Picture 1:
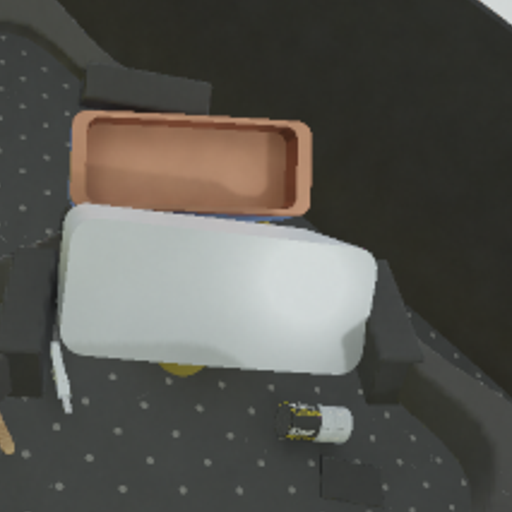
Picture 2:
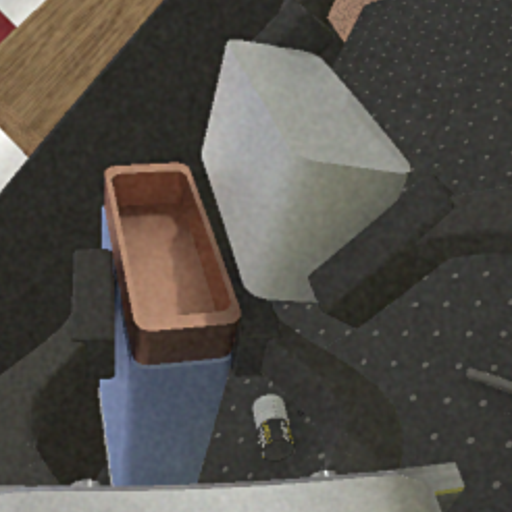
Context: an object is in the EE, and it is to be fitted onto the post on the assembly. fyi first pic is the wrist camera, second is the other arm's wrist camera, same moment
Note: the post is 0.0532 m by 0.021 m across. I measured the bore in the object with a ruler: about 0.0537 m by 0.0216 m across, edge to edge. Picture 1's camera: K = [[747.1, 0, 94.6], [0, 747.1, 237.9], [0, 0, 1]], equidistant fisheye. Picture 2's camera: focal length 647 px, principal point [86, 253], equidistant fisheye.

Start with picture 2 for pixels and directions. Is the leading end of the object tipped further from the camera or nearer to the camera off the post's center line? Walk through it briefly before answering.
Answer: Leading end at [270, 216]
20 mm back along its center line: [295, 137]
If it were straight, that would be at [286, 140]
The difference has a component of 5.5 px further from the camera
At about 2.54 px/mm, that's 5.5 / 2.54 = 2.2 mm
Its tail end leans asin(2.2 / 20) = 6° that way, so its leading end points nearer to the camera
So: Nearer
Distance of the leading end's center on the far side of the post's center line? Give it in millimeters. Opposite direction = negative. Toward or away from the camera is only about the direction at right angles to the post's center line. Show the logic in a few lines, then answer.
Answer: Leading end at [270, 216], post at [165, 234]
Gap along the axis ≈ 3.4 mm
Pushed straight on, it lands at [267, 228]
Its miss has a component of 23.1 px further from the camera
Scale that way ≈ 2.92 px/mm
Offset = 23.1 / 2.92 = 7.9 mm
So: 7.9
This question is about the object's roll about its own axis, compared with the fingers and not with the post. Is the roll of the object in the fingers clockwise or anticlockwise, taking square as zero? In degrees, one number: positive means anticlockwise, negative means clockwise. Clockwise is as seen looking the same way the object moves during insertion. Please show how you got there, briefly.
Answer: Across its leading end, its midline runs from [219, 212] to [318, 221]
Square in the fingers, that would run from [220, 214] to [316, 218]
So it's rolled about 5° clockwise
So: -5
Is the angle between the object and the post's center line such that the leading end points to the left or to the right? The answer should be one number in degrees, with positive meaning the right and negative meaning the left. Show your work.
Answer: Leading end at [270, 216]
20 mm back along its center line: [295, 137]
If it were straight, that would be at [286, 140]
The difference has a component of 9.2 px to the right
At about 4.85 px/mm, that's 9.2 / 4.85 = 1.9 mm
Its tail end leans asin(1.9 / 20) = 5° that way, so its leading end points to the left
So: -5
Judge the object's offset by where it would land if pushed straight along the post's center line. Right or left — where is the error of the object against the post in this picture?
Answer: Right
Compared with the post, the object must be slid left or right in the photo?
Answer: Left
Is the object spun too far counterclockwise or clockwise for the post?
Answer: Clockwise
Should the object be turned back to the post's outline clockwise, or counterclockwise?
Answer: counterclockwise
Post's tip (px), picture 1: [193, 162]
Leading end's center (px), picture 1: [191, 271]
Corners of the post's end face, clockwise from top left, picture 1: [73, 110], [311, 122], [309, 216], [69, 206]
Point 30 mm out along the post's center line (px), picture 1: [218, 146]
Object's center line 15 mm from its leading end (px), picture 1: [207, 284]
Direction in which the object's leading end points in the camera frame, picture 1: [-0.08, -0.13, 0.99]
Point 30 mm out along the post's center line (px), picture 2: [176, 115]
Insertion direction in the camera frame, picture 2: [0.01, 0.73, 0.68]
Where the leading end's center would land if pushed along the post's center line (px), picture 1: [189, 270]
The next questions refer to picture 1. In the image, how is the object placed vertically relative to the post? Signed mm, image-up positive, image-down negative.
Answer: -23.4 mm
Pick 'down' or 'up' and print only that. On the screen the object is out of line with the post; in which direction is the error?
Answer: down
